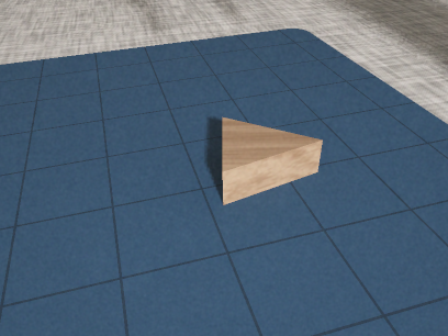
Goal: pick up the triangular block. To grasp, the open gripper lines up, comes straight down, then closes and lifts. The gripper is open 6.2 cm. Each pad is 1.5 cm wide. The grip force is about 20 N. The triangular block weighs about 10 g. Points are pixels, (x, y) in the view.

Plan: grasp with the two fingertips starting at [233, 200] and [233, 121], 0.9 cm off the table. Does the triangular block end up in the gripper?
Yes.
